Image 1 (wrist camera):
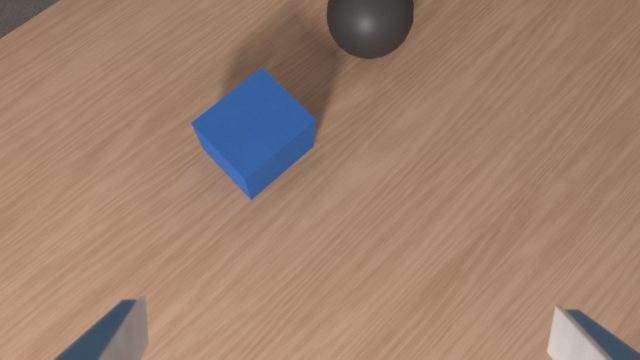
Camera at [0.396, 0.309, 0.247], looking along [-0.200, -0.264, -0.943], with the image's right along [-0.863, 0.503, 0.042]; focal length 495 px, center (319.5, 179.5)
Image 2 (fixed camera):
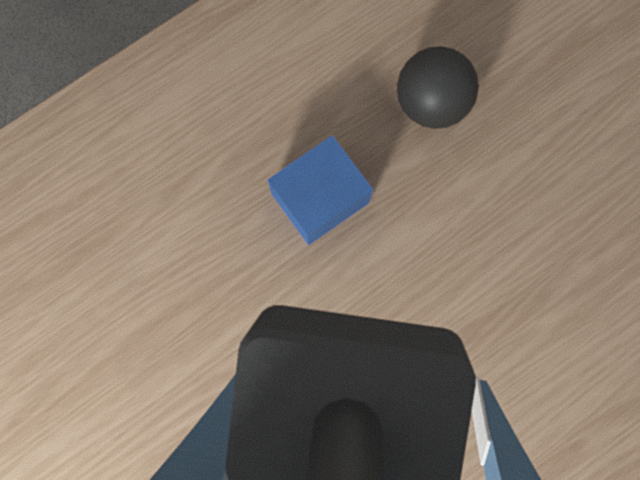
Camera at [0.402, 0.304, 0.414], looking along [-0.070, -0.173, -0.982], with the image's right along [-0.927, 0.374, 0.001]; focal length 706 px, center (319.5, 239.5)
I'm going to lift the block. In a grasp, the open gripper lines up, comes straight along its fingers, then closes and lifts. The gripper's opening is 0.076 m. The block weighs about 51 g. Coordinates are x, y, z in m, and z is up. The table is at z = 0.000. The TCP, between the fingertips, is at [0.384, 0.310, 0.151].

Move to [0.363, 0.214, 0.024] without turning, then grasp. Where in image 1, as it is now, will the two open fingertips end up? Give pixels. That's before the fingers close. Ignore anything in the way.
[182, 136] and [337, 141]

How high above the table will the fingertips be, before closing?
0.024 m

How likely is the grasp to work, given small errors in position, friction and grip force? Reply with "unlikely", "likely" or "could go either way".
could go either way
